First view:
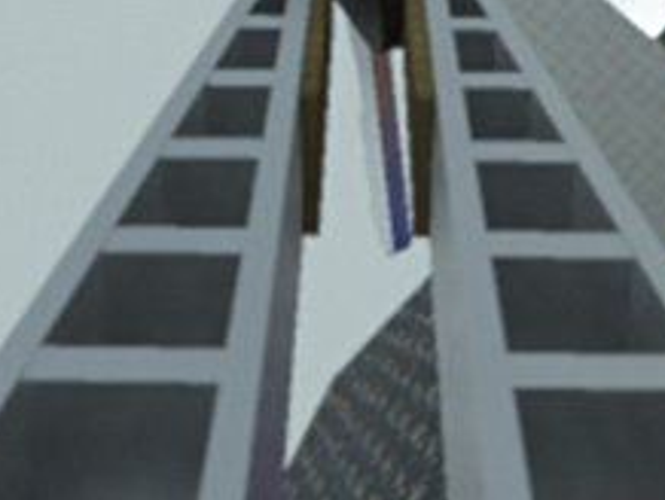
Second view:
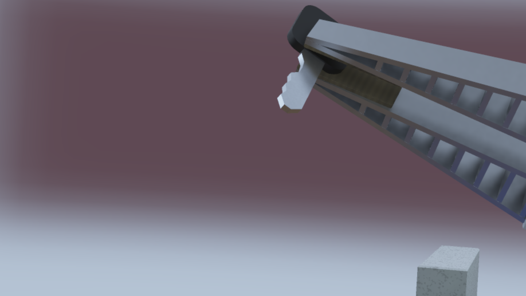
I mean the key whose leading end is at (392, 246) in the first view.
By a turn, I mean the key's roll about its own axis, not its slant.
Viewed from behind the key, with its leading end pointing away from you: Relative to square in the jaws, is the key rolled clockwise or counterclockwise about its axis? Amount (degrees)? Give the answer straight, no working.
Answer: 19° counterclockwise
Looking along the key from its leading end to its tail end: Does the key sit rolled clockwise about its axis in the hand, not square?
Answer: yes
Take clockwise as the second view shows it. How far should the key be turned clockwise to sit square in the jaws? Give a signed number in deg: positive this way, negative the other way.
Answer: -19
